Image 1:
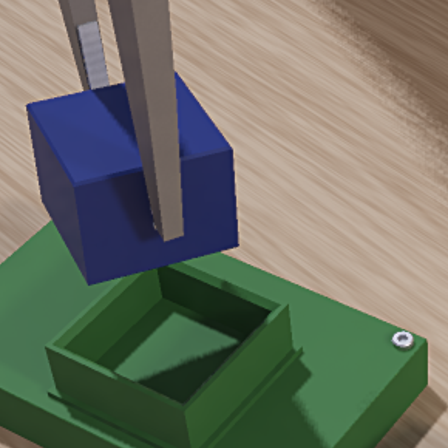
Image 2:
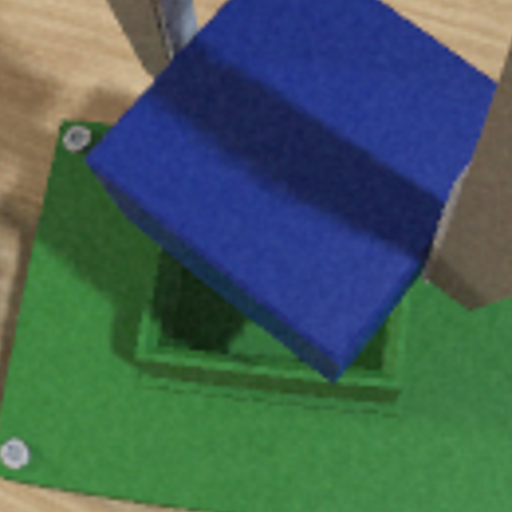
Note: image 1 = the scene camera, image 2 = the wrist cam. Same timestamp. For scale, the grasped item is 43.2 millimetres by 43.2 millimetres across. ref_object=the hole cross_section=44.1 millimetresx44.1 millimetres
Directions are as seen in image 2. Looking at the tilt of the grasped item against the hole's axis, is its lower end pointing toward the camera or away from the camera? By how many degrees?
6° away
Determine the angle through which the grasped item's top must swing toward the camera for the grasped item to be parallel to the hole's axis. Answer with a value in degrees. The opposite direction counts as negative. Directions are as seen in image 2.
-6
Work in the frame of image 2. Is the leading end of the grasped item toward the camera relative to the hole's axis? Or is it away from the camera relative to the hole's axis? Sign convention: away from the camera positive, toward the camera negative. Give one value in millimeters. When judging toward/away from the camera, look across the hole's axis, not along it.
-3.1
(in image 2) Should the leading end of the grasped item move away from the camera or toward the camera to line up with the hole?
Away
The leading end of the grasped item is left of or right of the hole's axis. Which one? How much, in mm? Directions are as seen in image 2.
5.5 mm right
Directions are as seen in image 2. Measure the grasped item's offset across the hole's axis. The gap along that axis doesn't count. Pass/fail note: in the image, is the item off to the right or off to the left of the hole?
Off to the right
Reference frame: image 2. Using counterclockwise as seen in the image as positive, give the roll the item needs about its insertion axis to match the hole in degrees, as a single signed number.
32
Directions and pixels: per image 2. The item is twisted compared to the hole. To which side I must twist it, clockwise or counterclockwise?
Counterclockwise
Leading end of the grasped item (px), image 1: [139, 225]
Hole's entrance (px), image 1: [167, 324]
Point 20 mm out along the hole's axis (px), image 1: [157, 273]
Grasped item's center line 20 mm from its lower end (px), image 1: [131, 164]
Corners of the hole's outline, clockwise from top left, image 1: [61, 343], [154, 255], [271, 306], [181, 399]
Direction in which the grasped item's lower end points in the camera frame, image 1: [-0.01, 0.71, 0.70]
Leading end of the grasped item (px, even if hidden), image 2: [311, 198]
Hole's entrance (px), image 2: [283, 248]
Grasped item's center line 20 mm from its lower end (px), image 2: [311, 161]
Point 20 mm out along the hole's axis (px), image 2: [279, 212]
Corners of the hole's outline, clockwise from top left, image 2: [190, 136], [403, 157], [385, 369], [155, 343]
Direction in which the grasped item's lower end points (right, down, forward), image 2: [0.00, 0.31, 0.95]
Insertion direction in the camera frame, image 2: [0.00, 0.41, 0.91]
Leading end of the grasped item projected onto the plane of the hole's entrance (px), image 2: [312, 261]
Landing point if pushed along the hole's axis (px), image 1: [156, 313]
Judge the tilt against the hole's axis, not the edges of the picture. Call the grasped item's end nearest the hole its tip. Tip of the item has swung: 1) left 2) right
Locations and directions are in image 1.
1
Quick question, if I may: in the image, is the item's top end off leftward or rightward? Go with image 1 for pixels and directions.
It is off 4° rightward.
